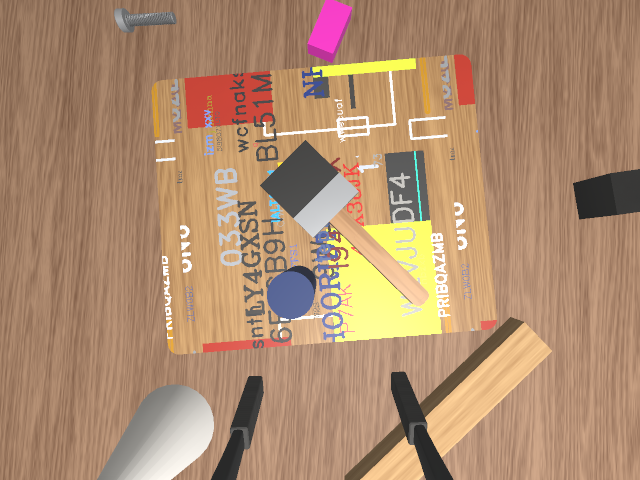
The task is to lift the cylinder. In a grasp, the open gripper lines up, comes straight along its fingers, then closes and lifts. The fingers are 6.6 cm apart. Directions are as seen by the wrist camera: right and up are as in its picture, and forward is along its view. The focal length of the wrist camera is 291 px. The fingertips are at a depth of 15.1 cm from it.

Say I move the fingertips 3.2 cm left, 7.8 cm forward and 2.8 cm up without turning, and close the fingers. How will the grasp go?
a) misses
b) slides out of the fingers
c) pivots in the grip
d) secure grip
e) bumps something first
d

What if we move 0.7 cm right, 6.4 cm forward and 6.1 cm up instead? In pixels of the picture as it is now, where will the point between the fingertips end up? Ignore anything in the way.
(334, 257)

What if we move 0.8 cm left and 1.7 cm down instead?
(311, 416)

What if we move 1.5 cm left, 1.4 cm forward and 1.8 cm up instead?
(299, 339)

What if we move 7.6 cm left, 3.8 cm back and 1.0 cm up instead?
(133, 404)

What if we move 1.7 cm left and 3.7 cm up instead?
(293, 310)

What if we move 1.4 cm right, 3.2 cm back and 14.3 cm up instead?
(362, 69)

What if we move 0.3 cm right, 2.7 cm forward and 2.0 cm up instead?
(330, 328)

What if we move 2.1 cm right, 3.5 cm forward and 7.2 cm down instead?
(358, 468)
